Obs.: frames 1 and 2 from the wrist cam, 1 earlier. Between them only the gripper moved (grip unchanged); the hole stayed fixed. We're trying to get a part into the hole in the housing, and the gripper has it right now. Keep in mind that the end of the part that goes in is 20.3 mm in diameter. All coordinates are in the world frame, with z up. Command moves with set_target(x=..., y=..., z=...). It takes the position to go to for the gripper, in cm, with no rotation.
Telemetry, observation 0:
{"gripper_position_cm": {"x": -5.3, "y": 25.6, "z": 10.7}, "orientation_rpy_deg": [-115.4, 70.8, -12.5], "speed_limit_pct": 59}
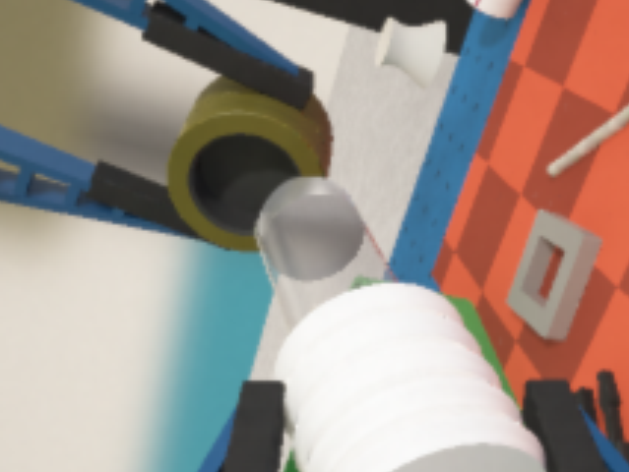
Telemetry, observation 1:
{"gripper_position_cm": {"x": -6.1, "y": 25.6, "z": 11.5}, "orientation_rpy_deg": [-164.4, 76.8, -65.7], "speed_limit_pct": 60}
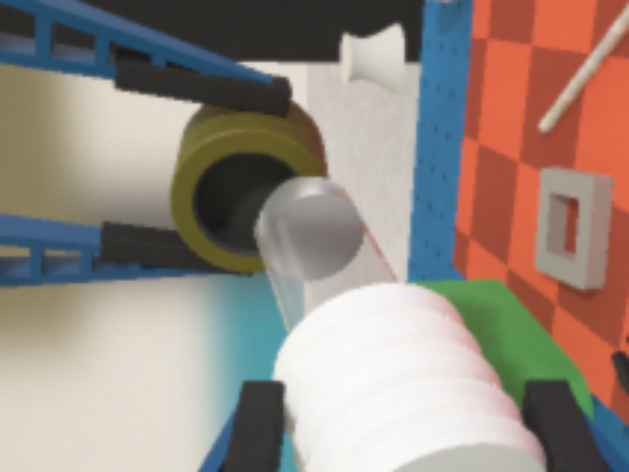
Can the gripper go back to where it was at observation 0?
set_target(x=-5.3, y=25.6, z=10.7)

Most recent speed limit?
60%
